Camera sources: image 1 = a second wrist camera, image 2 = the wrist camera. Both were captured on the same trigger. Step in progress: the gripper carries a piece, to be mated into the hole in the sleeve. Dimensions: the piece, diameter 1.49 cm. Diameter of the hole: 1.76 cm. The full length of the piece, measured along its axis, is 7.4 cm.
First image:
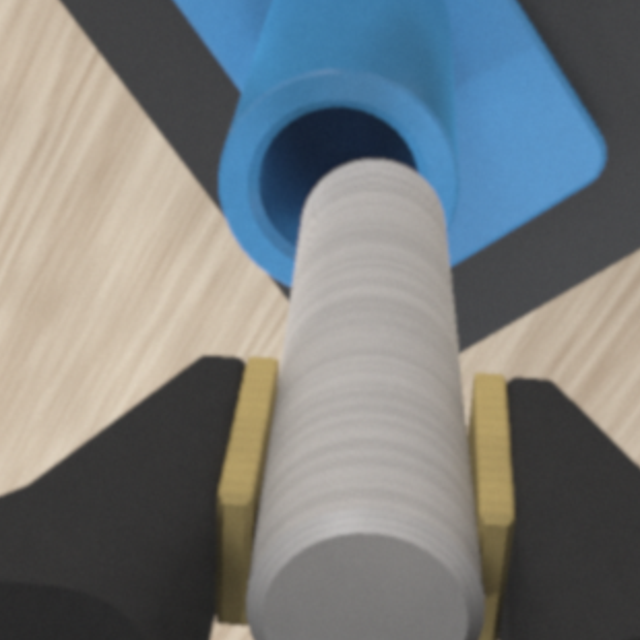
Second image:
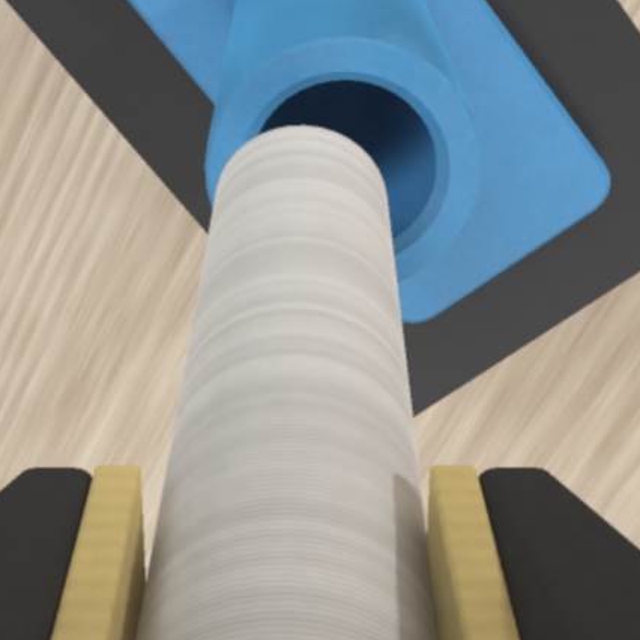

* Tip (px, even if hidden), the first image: (373, 225)
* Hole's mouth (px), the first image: (338, 188)
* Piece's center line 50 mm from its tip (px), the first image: (368, 443)
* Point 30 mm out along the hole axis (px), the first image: (322, 305)
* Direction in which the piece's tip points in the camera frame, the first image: [0.07, -0.45, 0.89]
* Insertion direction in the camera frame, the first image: [0.08, -0.50, 0.86]
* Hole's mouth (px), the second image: (344, 172)
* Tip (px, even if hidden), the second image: (301, 199)
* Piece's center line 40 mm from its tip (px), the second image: (291, 501)
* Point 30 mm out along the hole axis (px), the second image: (359, 326)
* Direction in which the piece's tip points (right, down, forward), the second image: [0.03, -0.39, 0.92]
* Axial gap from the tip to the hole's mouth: 8.3 mm
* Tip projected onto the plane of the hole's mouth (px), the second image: (300, 165)
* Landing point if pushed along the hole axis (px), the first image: (375, 196)

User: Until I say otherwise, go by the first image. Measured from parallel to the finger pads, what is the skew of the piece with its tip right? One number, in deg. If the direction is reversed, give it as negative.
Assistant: -1

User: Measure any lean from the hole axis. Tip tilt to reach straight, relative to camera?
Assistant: 3° toward the camera.

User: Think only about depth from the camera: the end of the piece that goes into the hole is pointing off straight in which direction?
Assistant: Away from the camera

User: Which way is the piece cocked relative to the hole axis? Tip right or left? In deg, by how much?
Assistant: Left, 1°

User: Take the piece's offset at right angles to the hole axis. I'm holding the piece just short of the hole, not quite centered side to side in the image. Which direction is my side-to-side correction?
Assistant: Leftward.

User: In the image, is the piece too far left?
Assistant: No

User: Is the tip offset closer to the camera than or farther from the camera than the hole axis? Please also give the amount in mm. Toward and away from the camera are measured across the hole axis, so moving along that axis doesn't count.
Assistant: Farther, 0.6 mm
